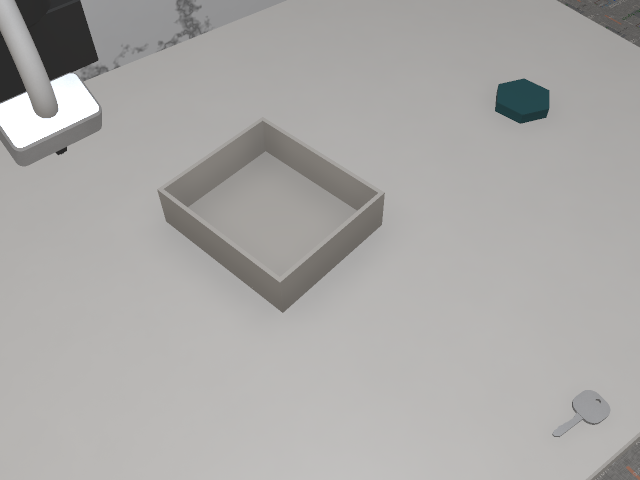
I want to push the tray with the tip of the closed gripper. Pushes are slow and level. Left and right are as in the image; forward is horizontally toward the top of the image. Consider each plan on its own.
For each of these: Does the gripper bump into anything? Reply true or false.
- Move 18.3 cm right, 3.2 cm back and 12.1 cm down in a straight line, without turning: true
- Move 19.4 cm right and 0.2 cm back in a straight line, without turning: false
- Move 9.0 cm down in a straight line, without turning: false
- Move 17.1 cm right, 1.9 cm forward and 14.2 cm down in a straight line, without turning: true
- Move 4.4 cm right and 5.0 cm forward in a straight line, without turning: false
